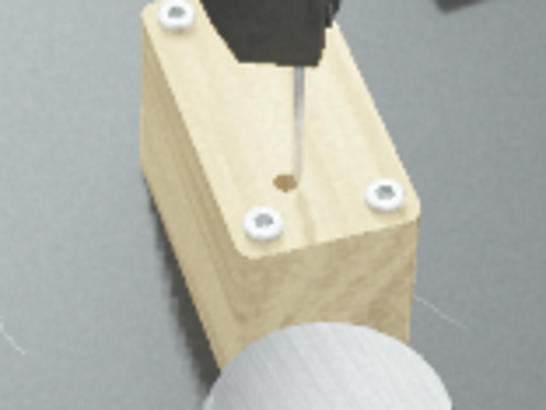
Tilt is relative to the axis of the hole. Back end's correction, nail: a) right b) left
a
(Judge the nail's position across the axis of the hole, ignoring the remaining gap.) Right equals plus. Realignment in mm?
-2.0 mm
